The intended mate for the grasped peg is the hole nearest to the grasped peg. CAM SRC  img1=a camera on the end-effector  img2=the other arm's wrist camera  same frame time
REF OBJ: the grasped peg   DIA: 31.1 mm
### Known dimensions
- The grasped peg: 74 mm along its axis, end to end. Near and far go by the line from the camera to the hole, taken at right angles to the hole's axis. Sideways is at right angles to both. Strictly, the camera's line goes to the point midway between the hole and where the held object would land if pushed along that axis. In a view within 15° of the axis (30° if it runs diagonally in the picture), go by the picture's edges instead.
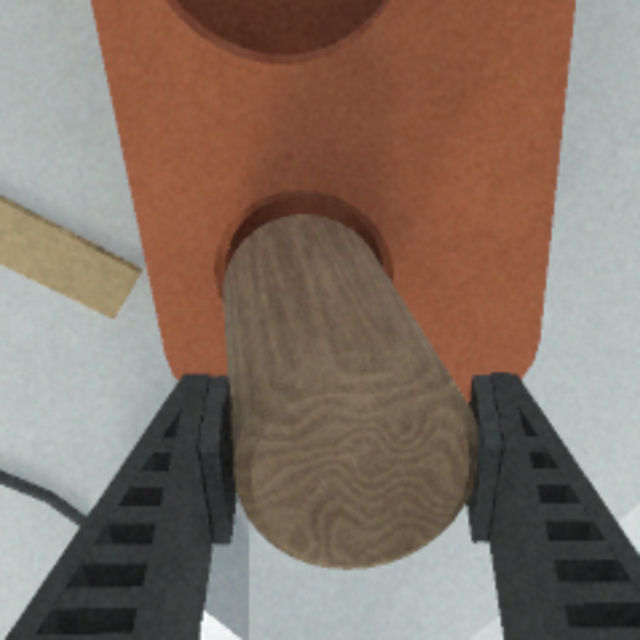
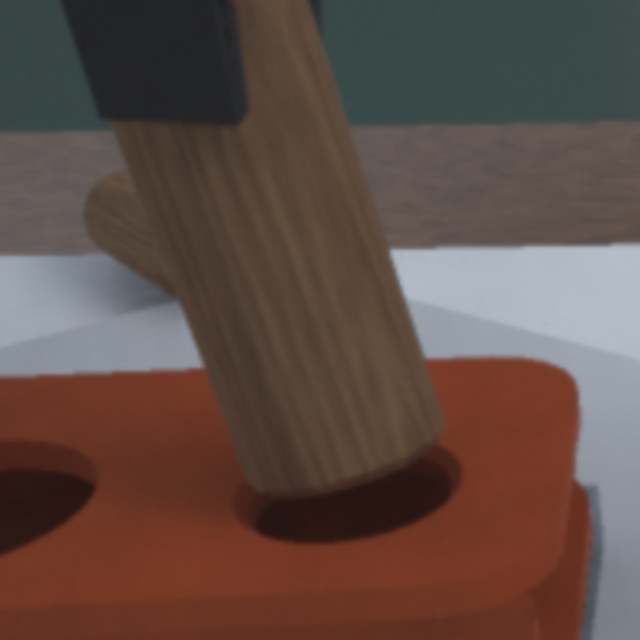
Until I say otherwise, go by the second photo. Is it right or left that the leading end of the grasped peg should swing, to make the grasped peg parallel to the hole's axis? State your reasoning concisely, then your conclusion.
Leading end at (352, 461)
50 mm back along its center line: (241, 147)
If it were straight, that would be at (293, 150)
The difference has a component of 52.3 px left
At about 7.36 px/mm, that's 52.3 / 7.36 = 7.1 mm
Its tail end leans asin(7.1 / 50) = 8° that way, so its leading end points right
Answer: Left
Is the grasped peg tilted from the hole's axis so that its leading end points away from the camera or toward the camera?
Toward
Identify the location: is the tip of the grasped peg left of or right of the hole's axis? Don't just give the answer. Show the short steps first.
Leading end at (352, 461), hole at (349, 485)
Gap along the axis ≈ 4.4 mm
Pushed straight in, it lands at (357, 485)
Its miss has a component of 7.3 px right
Scale that way ≈ 6.59 px/mm
Offset = 7.3 / 6.59 = 1.1 mm
Answer: Right
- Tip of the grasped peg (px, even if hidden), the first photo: (303, 292)
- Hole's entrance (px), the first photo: (304, 276)
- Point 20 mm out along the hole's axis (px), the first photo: (300, 329)
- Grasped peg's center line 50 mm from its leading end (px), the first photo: (336, 395)
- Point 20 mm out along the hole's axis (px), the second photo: (327, 371)
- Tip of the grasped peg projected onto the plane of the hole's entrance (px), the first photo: (304, 281)
